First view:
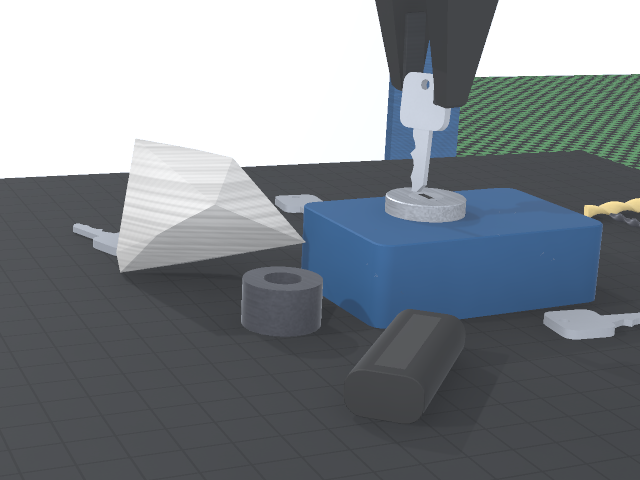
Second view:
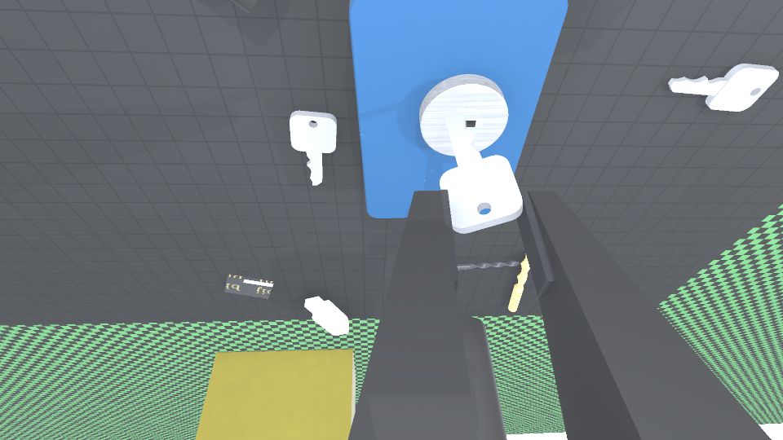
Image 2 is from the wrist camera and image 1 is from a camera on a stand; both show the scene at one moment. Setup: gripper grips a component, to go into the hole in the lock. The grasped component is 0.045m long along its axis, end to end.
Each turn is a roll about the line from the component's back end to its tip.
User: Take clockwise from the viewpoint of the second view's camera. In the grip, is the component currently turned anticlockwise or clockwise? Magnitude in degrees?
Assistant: Anticlockwise, 20°

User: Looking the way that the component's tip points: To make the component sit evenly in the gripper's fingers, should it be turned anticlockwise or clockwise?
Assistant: Clockwise

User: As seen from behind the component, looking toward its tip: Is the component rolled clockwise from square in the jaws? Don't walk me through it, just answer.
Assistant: No
